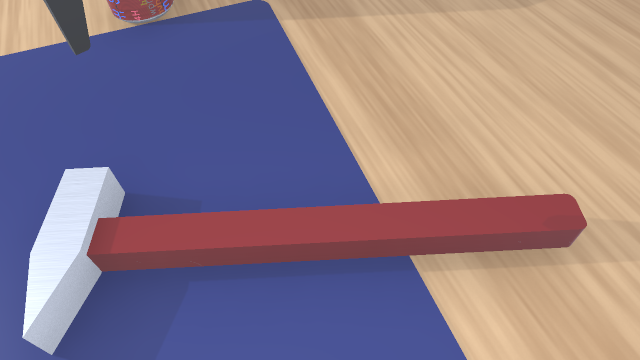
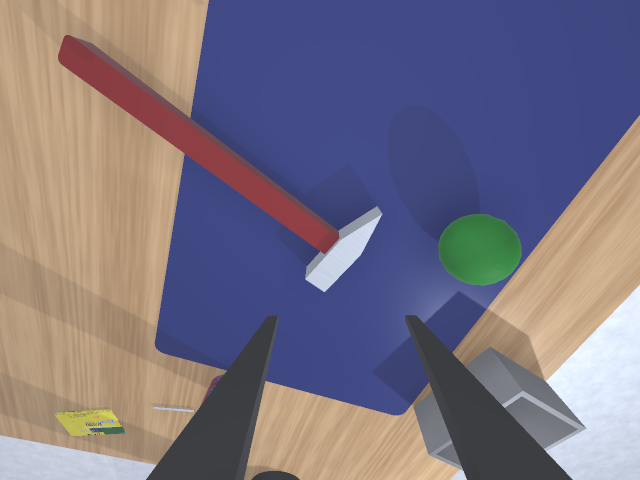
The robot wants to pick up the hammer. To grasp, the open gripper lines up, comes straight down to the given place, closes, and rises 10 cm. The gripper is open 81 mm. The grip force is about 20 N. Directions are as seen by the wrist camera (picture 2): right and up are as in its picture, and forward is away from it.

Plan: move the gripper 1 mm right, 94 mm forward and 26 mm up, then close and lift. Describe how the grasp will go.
It swings in the fingers, since they grip too far from its center of mass.

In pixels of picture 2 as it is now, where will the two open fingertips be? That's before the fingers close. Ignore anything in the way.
(294, 263) and (375, 263)

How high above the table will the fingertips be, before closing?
7 mm
